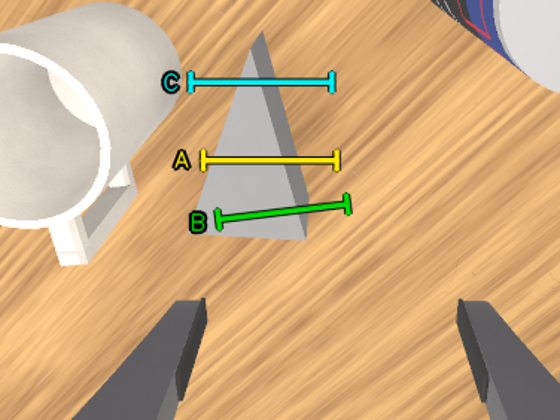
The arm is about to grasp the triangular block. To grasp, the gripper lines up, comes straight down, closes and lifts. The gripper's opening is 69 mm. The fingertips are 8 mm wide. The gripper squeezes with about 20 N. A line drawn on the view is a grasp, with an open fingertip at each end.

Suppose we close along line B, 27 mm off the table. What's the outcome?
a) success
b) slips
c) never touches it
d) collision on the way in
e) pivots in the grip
d
